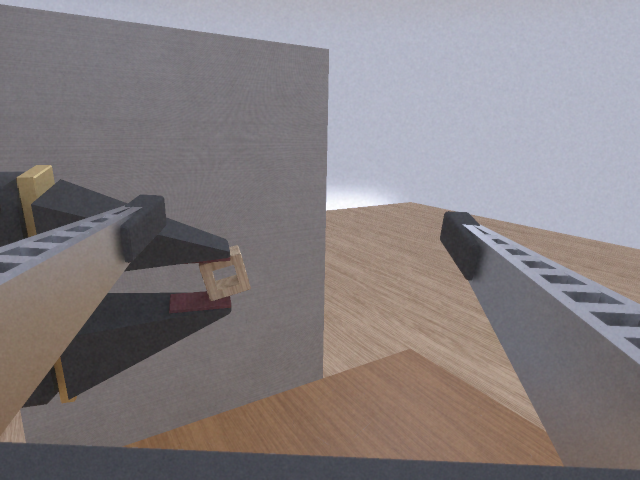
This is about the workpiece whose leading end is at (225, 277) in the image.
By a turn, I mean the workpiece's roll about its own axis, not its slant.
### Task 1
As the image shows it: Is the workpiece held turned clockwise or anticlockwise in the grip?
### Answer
anticlockwise

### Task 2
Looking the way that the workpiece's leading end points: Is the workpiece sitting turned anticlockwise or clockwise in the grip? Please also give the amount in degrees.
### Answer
clockwise, 13.7 deg

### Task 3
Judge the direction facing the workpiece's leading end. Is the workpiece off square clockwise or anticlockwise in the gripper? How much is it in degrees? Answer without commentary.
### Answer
anticlockwise, 13.7 deg

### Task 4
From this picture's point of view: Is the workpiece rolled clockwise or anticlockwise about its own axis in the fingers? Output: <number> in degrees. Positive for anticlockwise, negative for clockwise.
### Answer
13.7

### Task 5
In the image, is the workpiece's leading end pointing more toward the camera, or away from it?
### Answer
toward
